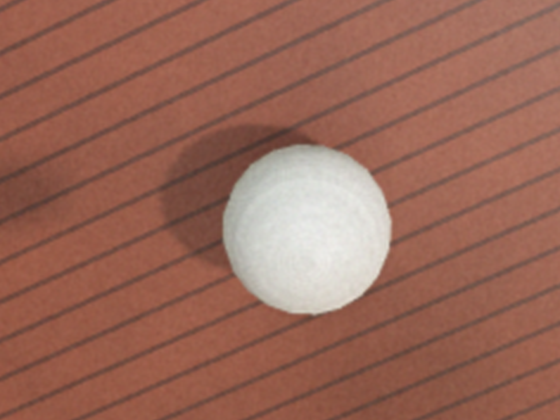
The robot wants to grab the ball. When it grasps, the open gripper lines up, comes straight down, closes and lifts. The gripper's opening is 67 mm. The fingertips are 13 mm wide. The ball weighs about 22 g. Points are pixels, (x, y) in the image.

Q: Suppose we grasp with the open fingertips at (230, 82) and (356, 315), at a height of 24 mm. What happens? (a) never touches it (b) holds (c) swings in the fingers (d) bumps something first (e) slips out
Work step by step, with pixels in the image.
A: Way in: clear.
The fingers overlap it by 17 mm from their tips.
Width at the pads: 39 mm
Once gripped, the pads press on it about 10° from head-on.
Weight: about 22 g
Center of mass: (306, 228), 1 mm horizontally from the middle of where it's gripped
The pads can hold that.
Answer: b
